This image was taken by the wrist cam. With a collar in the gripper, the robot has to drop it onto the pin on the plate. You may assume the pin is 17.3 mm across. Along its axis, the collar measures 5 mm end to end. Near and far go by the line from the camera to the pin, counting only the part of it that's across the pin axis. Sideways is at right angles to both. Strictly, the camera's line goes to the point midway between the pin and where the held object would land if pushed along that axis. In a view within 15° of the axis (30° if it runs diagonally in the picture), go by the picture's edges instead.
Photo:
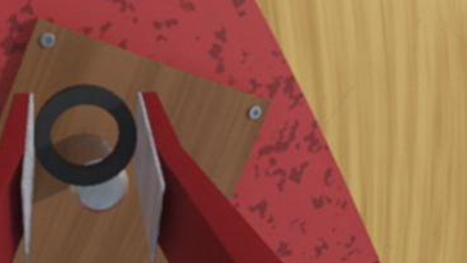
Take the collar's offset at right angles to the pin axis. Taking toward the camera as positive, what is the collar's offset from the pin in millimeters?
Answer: 21.3 mm
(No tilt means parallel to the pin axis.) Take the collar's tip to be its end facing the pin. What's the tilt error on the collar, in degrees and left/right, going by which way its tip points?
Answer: 6° right
